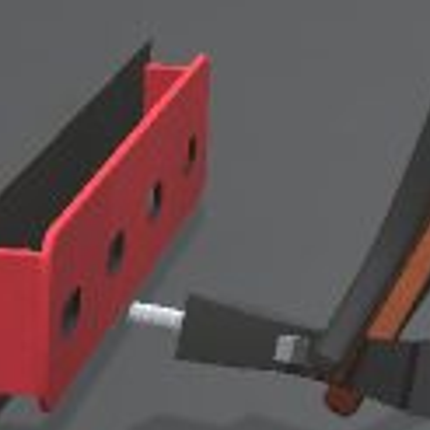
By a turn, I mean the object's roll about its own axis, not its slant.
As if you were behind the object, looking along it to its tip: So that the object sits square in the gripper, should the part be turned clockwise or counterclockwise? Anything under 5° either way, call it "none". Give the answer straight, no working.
Clockwise
